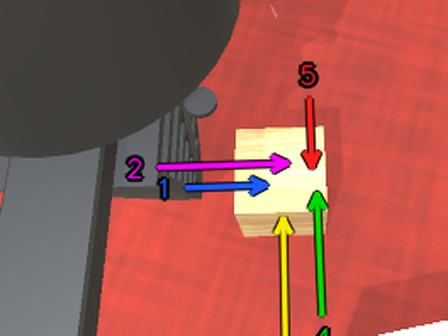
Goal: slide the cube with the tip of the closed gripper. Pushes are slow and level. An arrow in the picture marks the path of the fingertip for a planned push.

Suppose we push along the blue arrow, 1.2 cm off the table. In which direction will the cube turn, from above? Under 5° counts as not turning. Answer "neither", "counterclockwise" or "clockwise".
neither
